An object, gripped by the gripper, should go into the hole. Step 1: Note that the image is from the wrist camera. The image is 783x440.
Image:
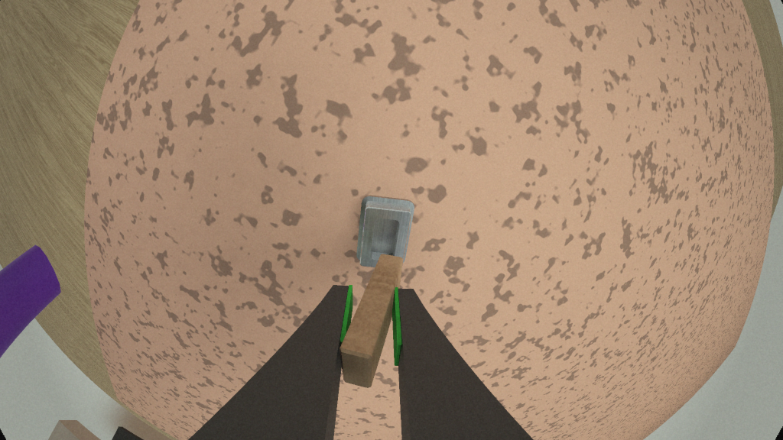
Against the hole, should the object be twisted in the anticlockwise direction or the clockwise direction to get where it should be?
clockwise
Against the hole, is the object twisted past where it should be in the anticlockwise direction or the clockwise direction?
anticlockwise
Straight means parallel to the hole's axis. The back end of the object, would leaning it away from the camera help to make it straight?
No
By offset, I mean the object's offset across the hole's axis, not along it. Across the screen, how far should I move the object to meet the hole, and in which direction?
2 mm to the left
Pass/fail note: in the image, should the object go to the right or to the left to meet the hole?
To the left
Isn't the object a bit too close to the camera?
No
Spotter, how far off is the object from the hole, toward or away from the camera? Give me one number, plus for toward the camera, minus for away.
-6 mm
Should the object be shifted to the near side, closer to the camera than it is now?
Yes
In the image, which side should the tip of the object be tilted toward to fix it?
Left
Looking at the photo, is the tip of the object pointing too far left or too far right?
It's pointing too far right.
